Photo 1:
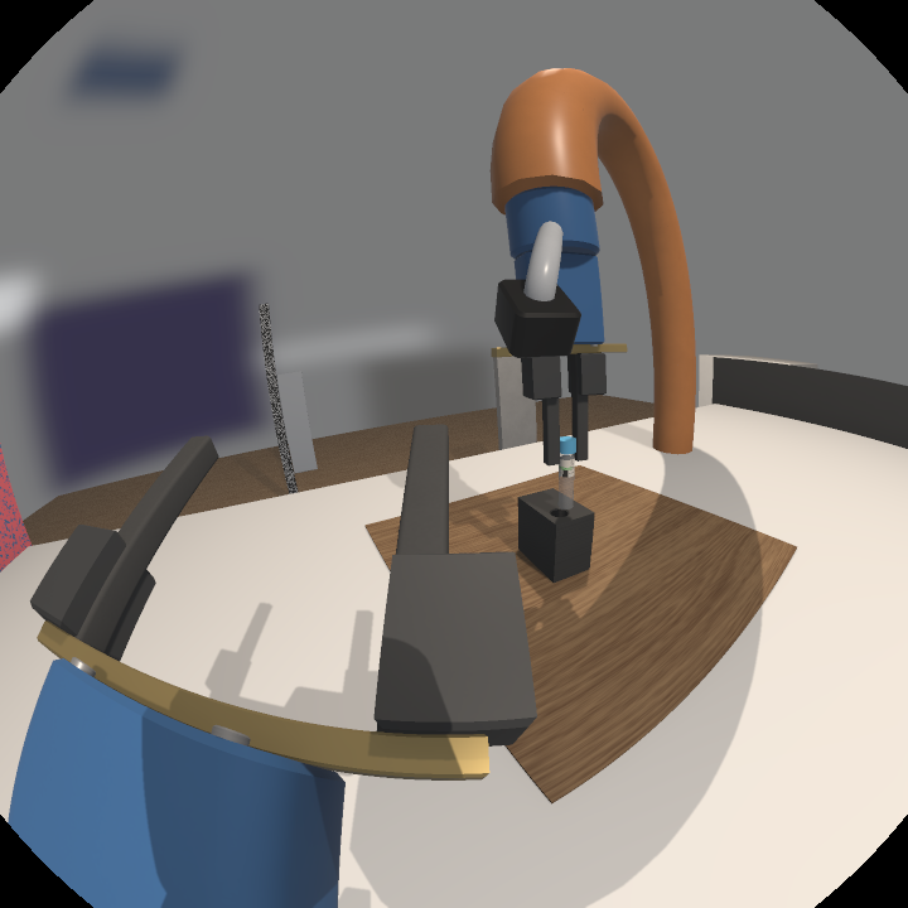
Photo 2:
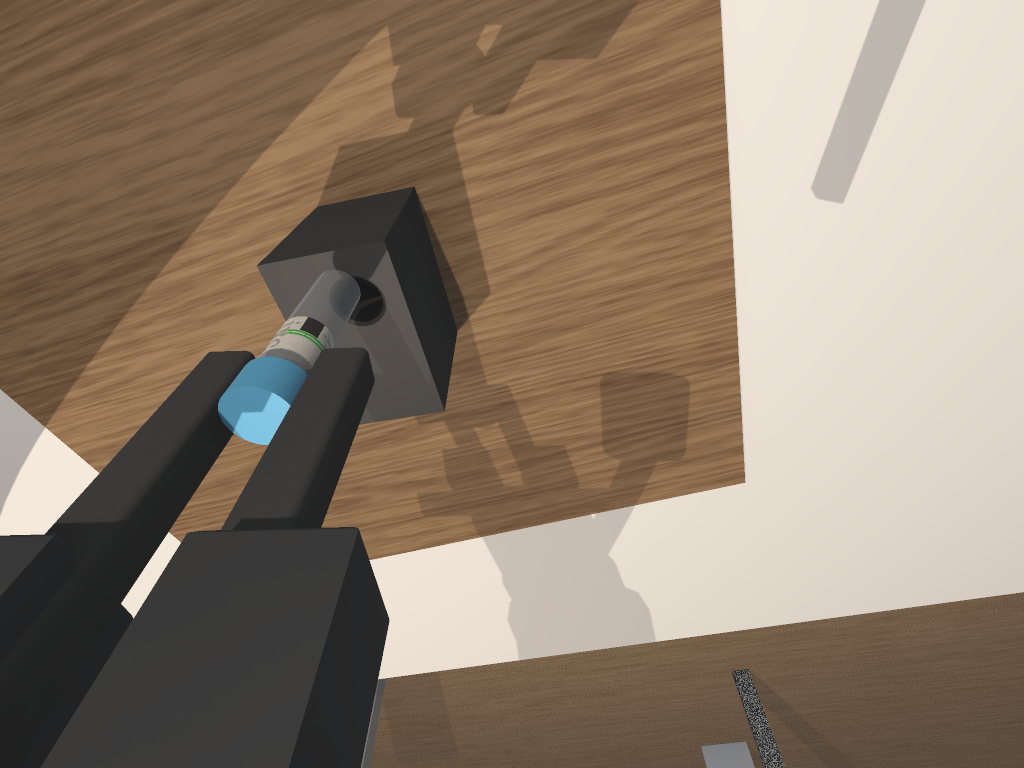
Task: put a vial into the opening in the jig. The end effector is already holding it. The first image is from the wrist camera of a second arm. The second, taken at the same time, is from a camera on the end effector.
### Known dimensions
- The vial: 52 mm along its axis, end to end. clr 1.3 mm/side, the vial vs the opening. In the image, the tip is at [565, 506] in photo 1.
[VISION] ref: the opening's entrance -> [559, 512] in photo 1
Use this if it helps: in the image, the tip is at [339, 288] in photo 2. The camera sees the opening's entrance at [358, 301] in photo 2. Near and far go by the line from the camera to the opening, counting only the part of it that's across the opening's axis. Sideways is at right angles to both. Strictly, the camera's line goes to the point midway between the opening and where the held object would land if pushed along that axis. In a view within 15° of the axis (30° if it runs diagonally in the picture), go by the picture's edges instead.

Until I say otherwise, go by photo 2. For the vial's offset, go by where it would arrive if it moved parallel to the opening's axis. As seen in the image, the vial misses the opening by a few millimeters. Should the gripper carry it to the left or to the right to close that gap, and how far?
To the right, 5.8 mm

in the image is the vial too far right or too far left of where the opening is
too far left

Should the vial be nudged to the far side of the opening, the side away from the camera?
Yes
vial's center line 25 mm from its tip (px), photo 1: [566, 474]
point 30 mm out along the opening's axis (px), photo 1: [560, 475]
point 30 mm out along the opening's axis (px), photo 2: [326, 360]
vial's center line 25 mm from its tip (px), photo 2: [308, 338]
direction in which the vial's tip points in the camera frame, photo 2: [-0.01, -0.59, 0.80]
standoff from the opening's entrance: 8.2 mm
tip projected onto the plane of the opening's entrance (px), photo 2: [347, 275]
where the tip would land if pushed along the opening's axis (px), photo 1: [565, 516]
